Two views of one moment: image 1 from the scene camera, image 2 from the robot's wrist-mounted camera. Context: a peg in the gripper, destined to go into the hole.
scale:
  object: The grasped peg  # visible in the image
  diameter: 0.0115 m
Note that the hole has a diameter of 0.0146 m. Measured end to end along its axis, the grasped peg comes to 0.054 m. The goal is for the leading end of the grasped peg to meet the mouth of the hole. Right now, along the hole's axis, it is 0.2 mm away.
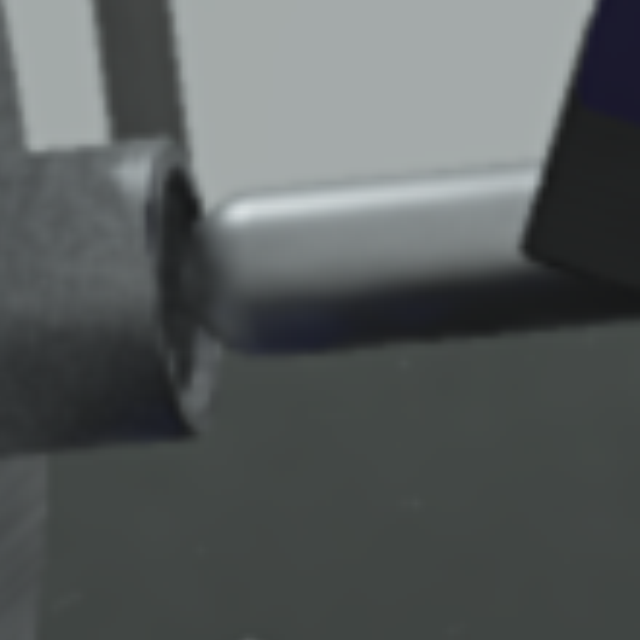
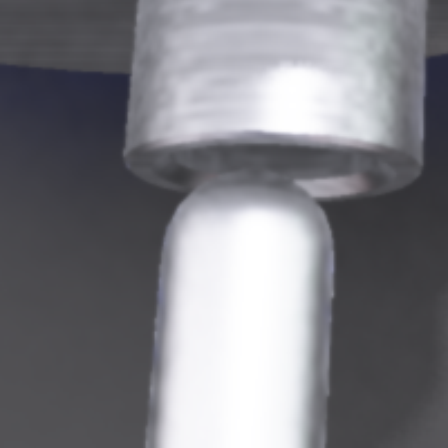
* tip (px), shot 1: (185, 281)
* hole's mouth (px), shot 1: (187, 287)
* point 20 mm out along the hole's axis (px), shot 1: (482, 257)
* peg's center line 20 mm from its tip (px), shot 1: (481, 251)
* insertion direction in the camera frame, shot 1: [-0.99, 0.10, 0.02]
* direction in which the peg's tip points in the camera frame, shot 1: [-0.99, 0.10, 0.03]
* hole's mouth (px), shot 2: (274, 172)
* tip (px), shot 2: (253, 172)
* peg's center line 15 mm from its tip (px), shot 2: (239, 400)
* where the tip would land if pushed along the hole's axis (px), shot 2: (253, 170)
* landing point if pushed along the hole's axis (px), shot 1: (182, 281)
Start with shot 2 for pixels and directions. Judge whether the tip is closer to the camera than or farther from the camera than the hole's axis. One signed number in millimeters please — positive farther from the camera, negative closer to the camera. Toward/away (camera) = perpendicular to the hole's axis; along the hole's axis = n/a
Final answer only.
-0.4
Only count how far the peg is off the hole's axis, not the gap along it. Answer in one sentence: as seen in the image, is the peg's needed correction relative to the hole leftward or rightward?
Its needed correction is rightward.
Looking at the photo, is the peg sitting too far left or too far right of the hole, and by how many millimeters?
Too far left, 1.4 mm
